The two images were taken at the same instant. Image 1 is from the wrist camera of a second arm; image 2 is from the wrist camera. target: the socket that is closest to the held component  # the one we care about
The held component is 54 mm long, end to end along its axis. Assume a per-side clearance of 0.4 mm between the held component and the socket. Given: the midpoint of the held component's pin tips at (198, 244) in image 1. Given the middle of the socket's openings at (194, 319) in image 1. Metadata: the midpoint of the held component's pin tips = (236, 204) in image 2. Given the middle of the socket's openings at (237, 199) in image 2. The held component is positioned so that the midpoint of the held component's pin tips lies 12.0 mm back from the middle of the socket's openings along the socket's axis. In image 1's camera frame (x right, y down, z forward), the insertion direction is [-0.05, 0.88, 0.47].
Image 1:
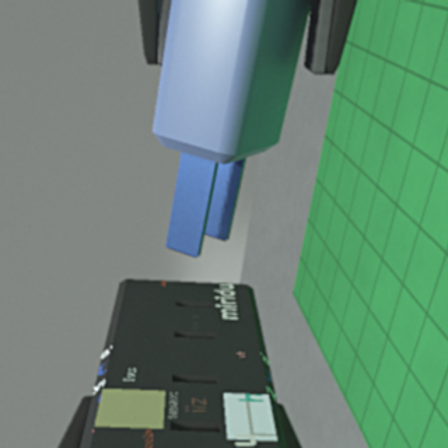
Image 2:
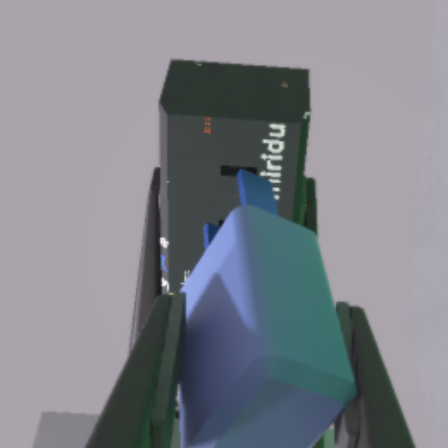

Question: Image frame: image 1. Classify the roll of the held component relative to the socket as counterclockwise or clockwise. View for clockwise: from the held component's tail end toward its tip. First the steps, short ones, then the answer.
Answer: Across its tip, its midline runs from (183, 239) to (213, 249)
Matched to the socket, that would run from (181, 241) to (215, 247)
So it's rolled about 27° clockwise
=> clockwise
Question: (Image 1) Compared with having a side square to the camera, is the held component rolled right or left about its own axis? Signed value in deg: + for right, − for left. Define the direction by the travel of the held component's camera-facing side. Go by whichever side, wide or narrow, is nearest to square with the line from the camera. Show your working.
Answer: Across its tip, its midline runs from (183, 239) to (213, 249)
Square to the camera, that would run from (181, 241) to (215, 247)
So it's rolled about 22° left
=> -22
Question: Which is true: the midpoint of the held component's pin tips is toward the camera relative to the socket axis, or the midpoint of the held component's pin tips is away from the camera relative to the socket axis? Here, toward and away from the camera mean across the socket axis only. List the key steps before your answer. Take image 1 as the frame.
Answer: Image 1: tip at (198, 244), socket at (194, 319)
Image 2: tip at (236, 204), socket at (237, 199)
Let g be the gap along the axis, d the offset away from image 1's camera, and s the offset to the right in image 1
s ≈ 0.0 mm
In image 1 it looks 13.7 mm out along the axis: 0.9 g + 0.44 d = 13.7
In image 2 it looks 0.9 mm out along the axis: 0.55 g - 0.84 d - 0.01 s = 0.9
Solving: g = 11.9 mm, d = 6.7 mm
=> away
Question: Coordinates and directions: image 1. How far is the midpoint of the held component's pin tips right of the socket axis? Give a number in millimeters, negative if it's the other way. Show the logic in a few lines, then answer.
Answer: Tip at (198, 244), socket at (194, 319)
Gap along the axis ≈ 12.0 mm
Pushed straight in, it lands at (195, 303)
Its miss has a component of 0.0 px right
Scale that way ≈ 5.33 px/mm
Offset = 0.0 / 5.33 = 0.0 mm
=> 0.0
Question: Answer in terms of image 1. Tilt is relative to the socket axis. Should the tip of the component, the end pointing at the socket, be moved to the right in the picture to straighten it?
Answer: Yes
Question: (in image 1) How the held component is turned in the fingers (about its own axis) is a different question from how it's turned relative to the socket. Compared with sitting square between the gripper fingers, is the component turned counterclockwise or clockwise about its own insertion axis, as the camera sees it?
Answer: Clockwise
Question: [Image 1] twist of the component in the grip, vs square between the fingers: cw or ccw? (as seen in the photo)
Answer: cw
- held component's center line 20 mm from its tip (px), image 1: (219, 134)
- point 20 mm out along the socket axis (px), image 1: (200, 212)
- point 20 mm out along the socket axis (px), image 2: (231, 260)
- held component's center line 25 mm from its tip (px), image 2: (249, 292)
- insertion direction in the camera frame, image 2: [0.01, -0.59, 0.81]
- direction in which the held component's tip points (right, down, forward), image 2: [-0.12, -0.60, 0.79]
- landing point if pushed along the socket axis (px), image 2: (240, 169)
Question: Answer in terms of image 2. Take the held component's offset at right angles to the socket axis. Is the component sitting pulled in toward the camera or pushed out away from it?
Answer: Pulled in toward the camera, 6.8 mm.
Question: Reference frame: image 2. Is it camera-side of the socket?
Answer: Yes.
